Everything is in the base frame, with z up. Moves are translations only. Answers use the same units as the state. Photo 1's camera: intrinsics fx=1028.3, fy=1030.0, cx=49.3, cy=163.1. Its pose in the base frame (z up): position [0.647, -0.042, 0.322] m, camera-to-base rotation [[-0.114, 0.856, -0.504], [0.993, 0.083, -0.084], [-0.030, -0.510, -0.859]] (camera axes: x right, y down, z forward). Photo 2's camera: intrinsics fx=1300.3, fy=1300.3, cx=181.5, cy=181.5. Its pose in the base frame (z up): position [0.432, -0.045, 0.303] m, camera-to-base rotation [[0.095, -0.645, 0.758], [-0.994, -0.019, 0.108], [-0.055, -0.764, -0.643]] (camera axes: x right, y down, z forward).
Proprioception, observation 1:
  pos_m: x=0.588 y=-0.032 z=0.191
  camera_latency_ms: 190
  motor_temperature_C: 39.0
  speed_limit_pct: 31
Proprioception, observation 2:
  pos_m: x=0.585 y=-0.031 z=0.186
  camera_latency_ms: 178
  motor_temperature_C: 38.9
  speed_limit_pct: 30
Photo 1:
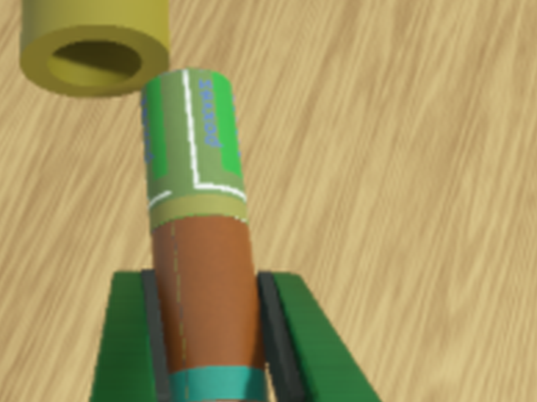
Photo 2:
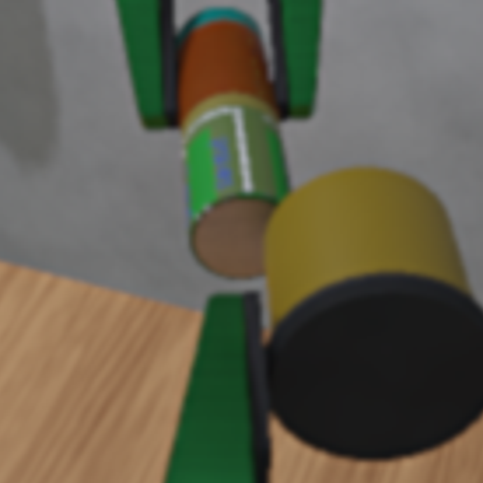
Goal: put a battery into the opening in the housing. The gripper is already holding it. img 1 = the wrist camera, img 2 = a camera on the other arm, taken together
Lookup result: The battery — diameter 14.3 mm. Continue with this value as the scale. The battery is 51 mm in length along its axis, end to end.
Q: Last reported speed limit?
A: 30%
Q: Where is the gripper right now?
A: x=0.585 y=-0.031 z=0.186
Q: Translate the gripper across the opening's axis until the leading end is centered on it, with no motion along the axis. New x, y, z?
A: x=0.587 y=-0.045 z=0.187
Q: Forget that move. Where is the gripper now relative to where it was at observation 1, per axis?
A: x=-0.003 y=0.001 z=-0.005
